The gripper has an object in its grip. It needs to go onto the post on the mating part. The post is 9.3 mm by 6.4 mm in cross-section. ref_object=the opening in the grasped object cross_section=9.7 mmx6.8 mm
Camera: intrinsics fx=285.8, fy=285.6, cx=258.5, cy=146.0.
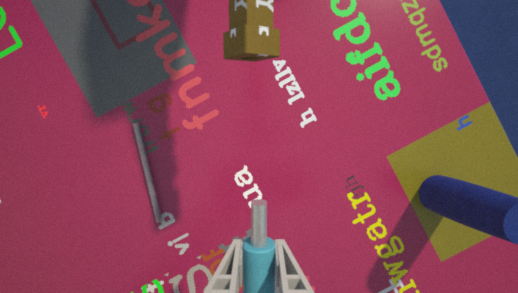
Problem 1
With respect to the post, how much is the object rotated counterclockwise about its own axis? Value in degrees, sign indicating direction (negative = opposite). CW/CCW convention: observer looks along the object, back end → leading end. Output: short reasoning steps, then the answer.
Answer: Across its leading end, its midline runs from [233, 56] to [267, 59]
Matched to the post, that would run from [231, 58] to [270, 58]
So it's rolled about 33° counterclockwise
Answer: +33

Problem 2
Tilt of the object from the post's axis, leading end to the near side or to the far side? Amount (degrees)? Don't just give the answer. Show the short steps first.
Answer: If it were straight, the object would be seen about 102° from end-on
It's seen about 97° from end-on
Its back end leans 102 - 97 = 5° to the near side, so its leading end points to the far side
Answer: 5° to the far side

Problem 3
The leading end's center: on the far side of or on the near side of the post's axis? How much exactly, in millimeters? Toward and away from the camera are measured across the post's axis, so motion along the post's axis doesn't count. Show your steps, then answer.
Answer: Leading end at [250, 58], post at [258, 202]
Gap along the axis ≈ 57.1 mm
Pushed straight on, it lands at [251, 202]
Its miss has a component of 0.1 px to the near side
Scale that way ≈ 0.72 px/mm
Offset = 0.1 / 0.72 = 0.1 mm
Answer: 0.1 mm to the near side

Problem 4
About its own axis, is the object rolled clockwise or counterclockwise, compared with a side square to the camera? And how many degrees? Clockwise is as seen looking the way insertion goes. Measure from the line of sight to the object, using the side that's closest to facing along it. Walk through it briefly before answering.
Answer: Across its leading end, its midline runs from [233, 56] to [267, 59]
Square to the camera, that would run from [231, 58] to [270, 58]
So it's rolled about 32° counterclockwise
Answer: 32° counterclockwise

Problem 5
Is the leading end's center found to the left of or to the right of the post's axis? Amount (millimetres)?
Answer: 3.1 mm left

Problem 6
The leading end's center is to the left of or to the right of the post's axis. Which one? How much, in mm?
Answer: 3.1 mm left
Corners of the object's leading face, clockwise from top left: [222, 59], [245, 53], [280, 56], [254, 61]
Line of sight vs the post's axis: 73°
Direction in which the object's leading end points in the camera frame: [0.00, 0.99, 0.17]
